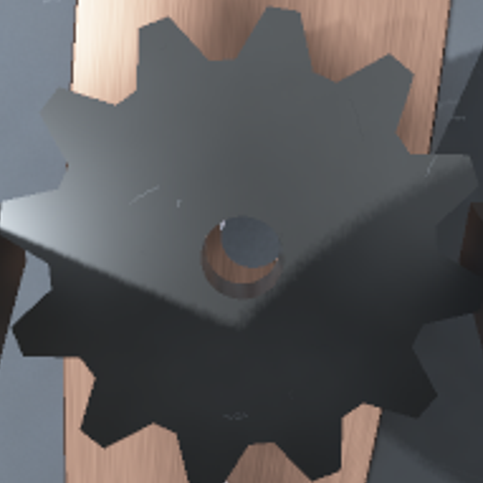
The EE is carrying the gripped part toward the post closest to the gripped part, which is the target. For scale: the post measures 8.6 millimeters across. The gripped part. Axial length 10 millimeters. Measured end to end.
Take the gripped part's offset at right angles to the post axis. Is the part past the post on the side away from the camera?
No
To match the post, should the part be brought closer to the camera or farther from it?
Farther
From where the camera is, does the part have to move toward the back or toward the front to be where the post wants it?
back
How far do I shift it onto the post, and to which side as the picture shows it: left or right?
1.5 mm to the right
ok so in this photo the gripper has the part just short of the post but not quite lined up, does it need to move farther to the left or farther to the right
farther to the right
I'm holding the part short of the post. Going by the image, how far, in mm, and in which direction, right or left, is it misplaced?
1.5 mm, left
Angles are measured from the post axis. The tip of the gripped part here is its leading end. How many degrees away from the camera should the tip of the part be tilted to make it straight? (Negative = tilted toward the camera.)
-12.5°
